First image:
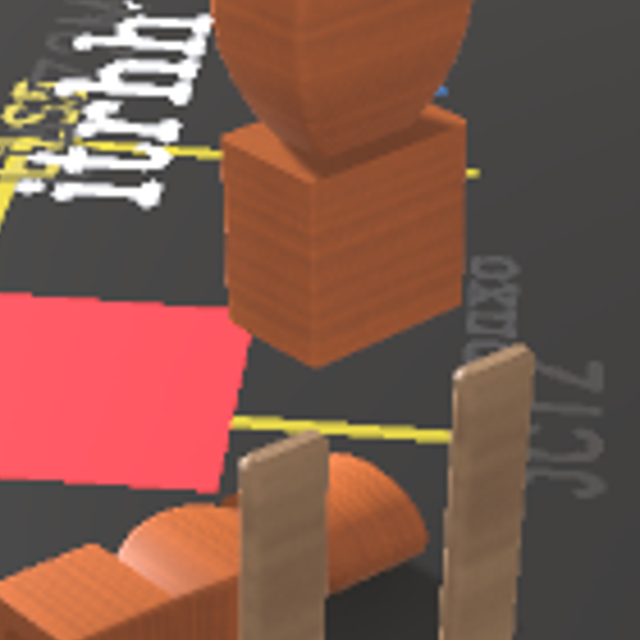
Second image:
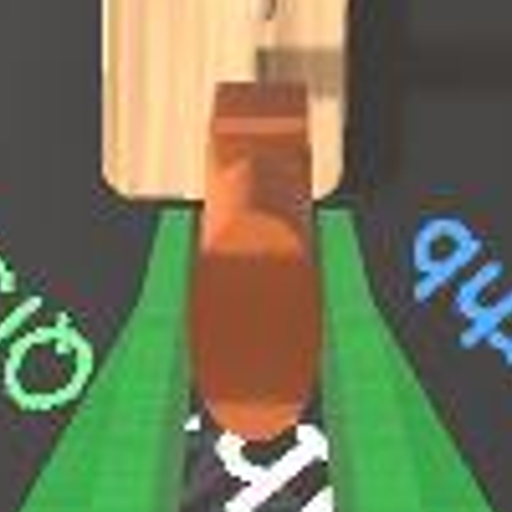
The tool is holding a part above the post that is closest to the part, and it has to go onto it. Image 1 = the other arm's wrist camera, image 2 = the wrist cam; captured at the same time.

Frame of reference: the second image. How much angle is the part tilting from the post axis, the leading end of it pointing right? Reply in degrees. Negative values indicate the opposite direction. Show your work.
Leading end at (260, 150)
50 mm back along its center line: (255, 308)
If it were straight, that would be at (262, 291)
The difference has a component of 6.5 px left
At about 11.1 px/mm, that's 6.5 / 11.1 = 0.6 mm
Its back end leans asin(0.6 / 50) = 1° that way, so its leading end points right
Answer: 1

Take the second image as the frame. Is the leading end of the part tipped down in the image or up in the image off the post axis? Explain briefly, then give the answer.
Leading end at (260, 150)
50 mm back along its center line: (255, 308)
If it were straight, that would be at (262, 291)
The difference has a component of 16.8 px down in the image
At about 10.4 px/mm, that's 16.8 / 10.4 = 1.6 mm
Its back end leans asin(1.6 / 50) = 2° that way, so its leading end points up in the image
Answer: up

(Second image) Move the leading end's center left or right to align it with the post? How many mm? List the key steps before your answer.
Leading end at (260, 150), post at (260, 182)
Gap along the axis ≈ 10.0 mm
Pushed straight on, it lands at (260, 130)
Its miss has a component of 0.1 px left
Scale that way ≈ 7.94 px/mm
Offset = 0.1 / 7.94 = 0.0 mm
Answer: 0.0 mm

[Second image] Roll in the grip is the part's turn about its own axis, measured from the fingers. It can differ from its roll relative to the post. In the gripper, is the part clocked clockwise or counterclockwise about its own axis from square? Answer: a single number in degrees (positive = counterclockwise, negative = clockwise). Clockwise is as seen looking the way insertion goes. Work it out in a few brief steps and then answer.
Across its leading end, its midline runs from (214, 150) to (307, 150)
Square in the fingers, that would run from (214, 150) to (307, 150)
So it's rolled about 0°
Answer: 0

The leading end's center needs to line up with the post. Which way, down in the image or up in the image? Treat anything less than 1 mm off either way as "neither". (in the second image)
down

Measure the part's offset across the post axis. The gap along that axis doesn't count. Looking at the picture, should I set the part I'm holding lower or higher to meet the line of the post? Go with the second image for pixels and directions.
lower

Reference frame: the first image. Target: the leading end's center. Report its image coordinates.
(346, 313)

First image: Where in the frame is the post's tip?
(284, 445)

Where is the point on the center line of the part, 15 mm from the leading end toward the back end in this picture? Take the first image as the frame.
(345, 141)

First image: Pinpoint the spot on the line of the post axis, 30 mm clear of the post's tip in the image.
(287, 99)

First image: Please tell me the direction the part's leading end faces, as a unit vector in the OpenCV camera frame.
[-0.03, 0.75, 0.66]

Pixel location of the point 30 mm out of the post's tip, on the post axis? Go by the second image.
(261, 257)

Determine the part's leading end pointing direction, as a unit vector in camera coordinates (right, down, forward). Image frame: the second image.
[0.01, -0.26, 0.97]

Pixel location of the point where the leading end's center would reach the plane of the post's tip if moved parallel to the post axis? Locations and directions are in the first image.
(343, 419)

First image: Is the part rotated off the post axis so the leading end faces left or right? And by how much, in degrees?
2 deg right

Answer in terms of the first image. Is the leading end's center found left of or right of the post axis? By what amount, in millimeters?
5.0 mm right

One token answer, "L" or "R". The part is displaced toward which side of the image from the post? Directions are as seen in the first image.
R
